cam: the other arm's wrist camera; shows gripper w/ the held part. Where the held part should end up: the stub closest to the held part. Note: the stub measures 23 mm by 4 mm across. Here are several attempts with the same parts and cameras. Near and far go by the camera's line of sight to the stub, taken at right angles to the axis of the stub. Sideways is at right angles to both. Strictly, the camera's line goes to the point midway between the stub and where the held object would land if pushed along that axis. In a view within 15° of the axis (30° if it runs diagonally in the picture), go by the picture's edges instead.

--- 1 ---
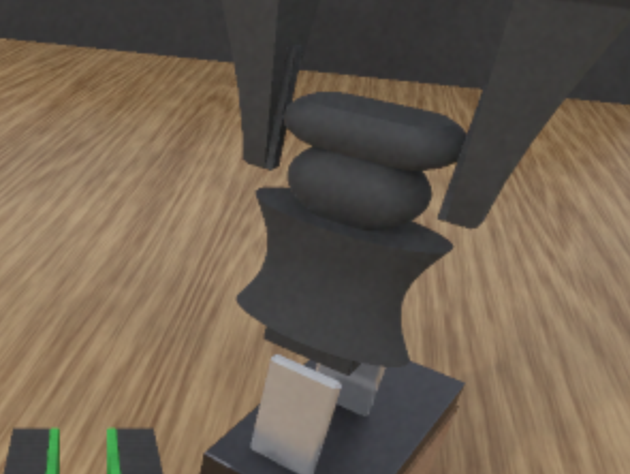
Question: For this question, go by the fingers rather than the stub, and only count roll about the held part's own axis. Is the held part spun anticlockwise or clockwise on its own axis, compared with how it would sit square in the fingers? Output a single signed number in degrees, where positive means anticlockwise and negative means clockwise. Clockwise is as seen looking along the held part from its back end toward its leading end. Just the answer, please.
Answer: 0
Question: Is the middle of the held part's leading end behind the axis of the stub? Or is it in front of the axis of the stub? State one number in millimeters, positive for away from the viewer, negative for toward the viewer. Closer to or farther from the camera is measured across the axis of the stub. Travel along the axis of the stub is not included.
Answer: 0.0
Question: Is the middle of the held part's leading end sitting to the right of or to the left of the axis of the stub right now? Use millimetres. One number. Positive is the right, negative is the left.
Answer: 0.0
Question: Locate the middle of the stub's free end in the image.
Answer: [306, 369]
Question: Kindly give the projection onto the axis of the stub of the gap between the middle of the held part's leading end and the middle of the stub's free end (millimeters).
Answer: 6.5

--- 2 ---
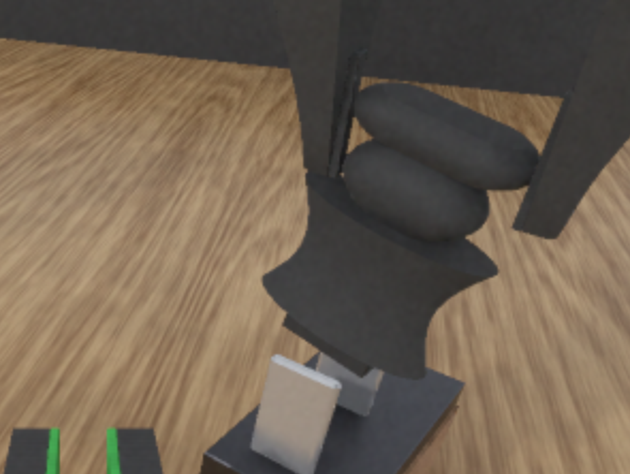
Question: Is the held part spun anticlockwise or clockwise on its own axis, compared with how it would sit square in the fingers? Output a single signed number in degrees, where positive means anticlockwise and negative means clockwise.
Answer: -3
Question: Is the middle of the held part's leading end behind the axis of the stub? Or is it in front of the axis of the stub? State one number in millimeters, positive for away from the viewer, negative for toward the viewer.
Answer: -0.4
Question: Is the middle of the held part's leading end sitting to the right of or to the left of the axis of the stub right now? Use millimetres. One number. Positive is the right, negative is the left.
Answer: 4.1
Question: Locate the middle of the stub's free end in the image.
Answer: [306, 369]
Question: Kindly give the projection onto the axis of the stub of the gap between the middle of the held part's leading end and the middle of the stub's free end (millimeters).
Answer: 9.9

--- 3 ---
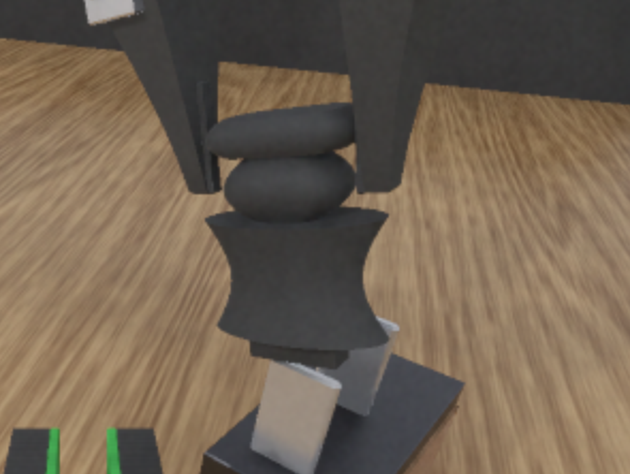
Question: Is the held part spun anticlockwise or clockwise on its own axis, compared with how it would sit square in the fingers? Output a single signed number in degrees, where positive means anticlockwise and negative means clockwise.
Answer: 3
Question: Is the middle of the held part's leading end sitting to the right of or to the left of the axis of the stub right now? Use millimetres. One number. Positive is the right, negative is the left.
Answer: -3.0
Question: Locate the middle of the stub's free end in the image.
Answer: [306, 369]
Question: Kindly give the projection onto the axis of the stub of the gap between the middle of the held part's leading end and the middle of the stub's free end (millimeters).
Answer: 4.2

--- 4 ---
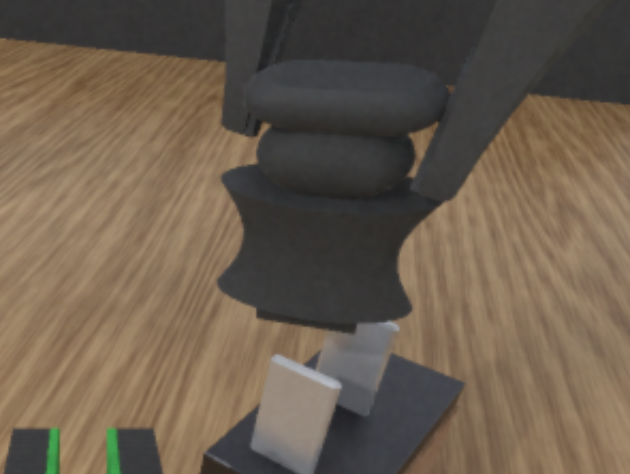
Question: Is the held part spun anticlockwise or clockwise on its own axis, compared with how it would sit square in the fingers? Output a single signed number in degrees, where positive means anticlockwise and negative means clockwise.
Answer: 17
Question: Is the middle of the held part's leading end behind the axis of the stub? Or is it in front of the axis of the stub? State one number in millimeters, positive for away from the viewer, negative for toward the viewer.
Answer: 1.4
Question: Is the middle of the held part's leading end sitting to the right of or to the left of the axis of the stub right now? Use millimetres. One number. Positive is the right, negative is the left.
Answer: -3.6
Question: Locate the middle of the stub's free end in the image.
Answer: [306, 369]
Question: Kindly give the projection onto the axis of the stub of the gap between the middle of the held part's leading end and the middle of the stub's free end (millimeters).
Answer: 16.5

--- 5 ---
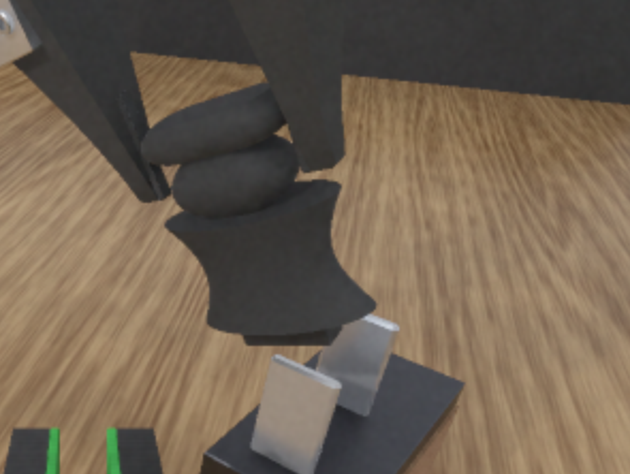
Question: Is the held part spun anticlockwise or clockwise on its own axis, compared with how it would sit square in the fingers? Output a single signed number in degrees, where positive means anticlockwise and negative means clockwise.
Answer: 2
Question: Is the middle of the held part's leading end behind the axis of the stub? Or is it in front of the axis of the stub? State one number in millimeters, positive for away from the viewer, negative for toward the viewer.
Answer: -3.5
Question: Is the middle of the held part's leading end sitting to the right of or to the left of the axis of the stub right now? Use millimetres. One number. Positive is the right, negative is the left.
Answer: -5.9
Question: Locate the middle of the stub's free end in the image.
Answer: [306, 369]
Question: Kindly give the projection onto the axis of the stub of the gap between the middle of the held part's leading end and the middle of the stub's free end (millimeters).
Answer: 12.0

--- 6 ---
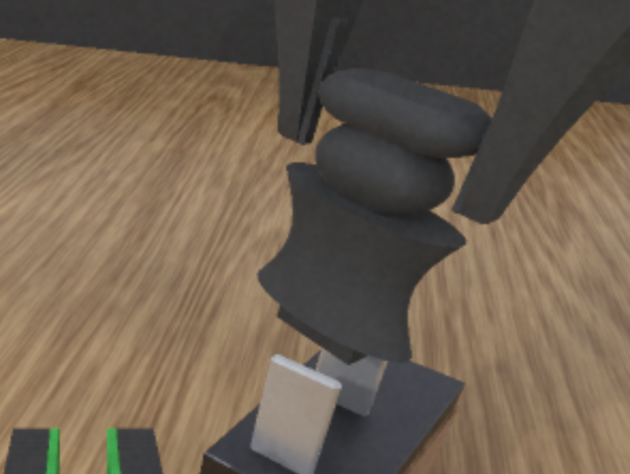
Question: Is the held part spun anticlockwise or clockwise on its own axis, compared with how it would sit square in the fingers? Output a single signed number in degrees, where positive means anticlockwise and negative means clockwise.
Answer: -2
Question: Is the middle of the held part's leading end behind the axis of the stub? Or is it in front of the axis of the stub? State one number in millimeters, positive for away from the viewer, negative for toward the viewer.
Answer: 1.5
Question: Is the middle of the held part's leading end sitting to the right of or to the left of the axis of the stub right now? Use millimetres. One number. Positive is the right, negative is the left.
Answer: 1.4
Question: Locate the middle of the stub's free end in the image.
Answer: [306, 369]
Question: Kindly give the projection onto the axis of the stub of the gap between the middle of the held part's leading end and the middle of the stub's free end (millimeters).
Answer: 11.2

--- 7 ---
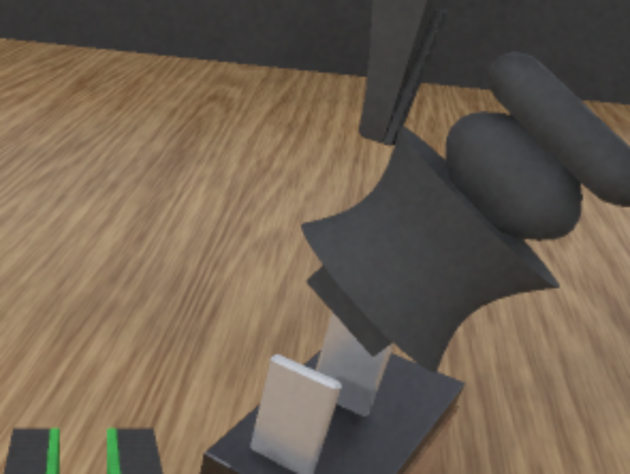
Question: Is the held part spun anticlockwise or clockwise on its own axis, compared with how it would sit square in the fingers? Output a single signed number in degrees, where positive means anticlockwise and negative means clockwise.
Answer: 3
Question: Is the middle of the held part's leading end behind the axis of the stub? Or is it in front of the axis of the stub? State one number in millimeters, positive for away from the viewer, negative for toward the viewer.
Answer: -2.5
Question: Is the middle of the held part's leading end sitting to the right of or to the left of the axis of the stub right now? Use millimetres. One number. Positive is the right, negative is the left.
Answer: 5.9
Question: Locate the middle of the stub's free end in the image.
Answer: [306, 369]
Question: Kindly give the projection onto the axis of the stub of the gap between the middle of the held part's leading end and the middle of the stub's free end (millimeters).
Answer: 21.7

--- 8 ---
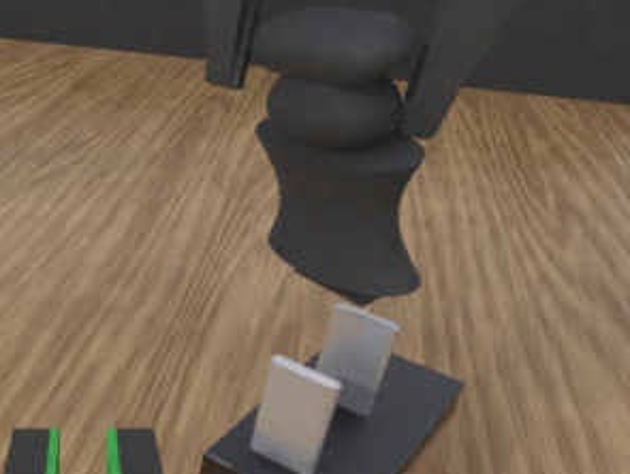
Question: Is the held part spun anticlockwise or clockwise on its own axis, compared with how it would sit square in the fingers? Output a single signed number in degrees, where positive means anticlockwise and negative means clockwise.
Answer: -28
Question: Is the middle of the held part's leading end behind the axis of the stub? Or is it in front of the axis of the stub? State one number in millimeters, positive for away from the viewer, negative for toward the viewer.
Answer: 6.2
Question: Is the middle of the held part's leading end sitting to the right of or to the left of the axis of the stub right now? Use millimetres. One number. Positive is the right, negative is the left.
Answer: 2.3
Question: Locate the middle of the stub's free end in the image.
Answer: [306, 369]
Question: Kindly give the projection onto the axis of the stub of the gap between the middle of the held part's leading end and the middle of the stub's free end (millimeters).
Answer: 26.8
